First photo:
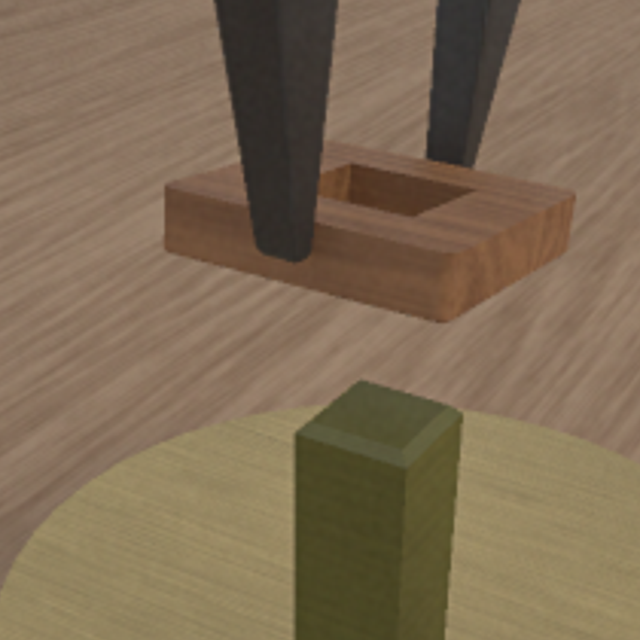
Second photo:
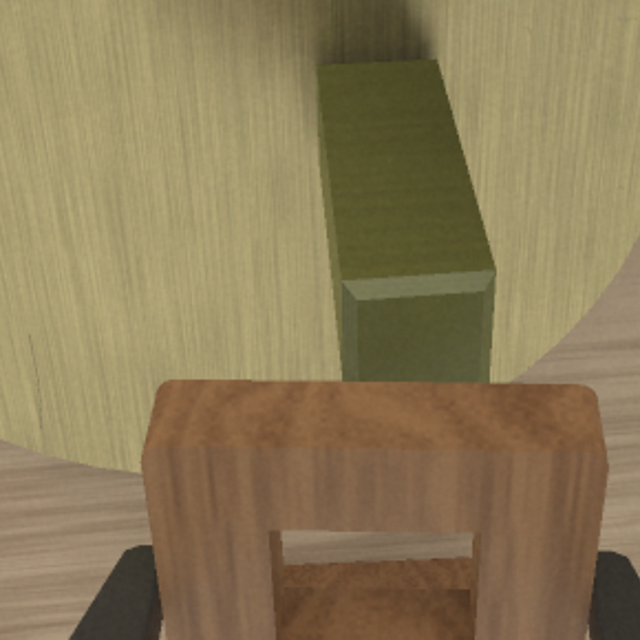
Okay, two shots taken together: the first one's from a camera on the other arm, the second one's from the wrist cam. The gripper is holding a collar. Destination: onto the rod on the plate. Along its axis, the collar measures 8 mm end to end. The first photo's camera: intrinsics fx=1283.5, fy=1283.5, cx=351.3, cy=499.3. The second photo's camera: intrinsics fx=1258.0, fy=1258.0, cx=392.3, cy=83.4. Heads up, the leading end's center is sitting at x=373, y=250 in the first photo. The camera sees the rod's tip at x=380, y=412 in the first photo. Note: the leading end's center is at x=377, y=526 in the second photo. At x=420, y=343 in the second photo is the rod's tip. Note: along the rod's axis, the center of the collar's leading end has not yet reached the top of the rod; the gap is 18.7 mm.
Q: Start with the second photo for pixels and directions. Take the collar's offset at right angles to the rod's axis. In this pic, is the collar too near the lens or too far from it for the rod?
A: Too far
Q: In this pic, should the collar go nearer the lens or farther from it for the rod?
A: Nearer
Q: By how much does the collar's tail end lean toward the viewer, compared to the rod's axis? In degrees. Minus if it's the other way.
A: +1
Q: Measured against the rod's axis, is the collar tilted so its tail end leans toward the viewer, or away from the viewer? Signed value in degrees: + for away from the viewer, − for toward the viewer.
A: -1
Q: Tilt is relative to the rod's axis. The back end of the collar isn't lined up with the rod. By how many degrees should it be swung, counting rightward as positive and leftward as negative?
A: +7°
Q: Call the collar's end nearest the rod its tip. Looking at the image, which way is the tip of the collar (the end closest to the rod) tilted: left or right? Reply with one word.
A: right
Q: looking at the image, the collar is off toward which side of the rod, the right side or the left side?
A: the left side
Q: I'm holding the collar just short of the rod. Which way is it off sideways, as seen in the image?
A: Left.
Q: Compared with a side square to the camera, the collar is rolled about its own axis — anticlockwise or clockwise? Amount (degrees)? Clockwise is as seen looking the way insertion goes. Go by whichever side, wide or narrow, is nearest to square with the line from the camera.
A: Anticlockwise, 1°
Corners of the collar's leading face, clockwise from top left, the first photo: x=157, y=250, x=319, y=194, x=571, y=251, x=446, y=326
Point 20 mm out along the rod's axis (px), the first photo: x=386, y=267
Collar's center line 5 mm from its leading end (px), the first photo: x=377, y=211
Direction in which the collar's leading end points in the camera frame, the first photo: [-0.08, 0.88, 0.46]
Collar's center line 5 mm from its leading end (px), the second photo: x=375, y=572
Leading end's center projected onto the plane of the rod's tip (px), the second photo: x=359, y=383
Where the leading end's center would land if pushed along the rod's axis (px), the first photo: x=369, y=382
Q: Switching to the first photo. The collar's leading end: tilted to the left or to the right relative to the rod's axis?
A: Left
